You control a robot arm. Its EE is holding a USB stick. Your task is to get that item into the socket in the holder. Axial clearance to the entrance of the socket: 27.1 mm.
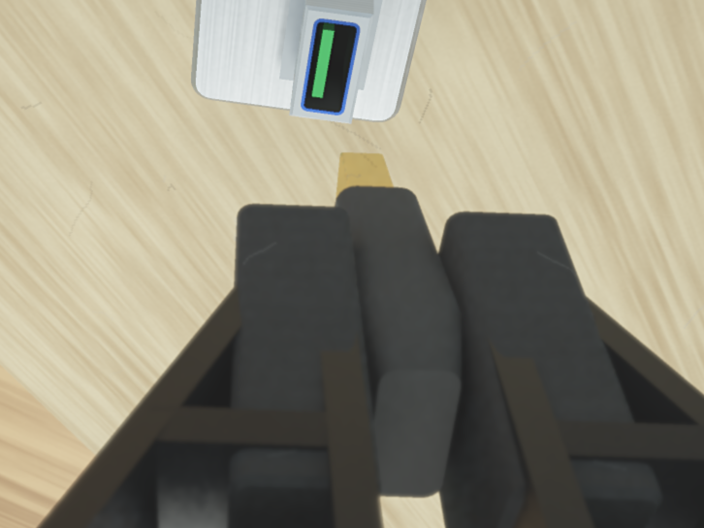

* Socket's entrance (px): (329, 68)
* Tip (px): (355, 204)
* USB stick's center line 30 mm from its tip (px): (395, 368)
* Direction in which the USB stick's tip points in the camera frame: [0.01, -0.49, 0.87]
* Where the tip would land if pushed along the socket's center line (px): (357, 76)
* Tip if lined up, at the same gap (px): (321, 195)
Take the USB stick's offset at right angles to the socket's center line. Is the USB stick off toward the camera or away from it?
away
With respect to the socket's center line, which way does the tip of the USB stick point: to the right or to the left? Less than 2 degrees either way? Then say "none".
Left
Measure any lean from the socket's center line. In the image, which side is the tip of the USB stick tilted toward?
Left
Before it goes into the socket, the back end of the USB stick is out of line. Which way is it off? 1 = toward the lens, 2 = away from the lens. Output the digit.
1
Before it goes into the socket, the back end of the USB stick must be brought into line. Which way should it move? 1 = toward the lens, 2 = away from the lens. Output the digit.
2
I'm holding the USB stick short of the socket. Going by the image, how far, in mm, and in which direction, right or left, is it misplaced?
3.6 mm, right
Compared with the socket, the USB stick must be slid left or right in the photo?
Left
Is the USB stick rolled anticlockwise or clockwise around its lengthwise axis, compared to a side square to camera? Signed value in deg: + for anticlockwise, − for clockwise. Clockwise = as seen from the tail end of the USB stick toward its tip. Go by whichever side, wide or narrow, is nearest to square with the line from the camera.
-18
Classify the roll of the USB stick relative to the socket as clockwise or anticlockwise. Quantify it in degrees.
Anticlockwise, 4 degrees
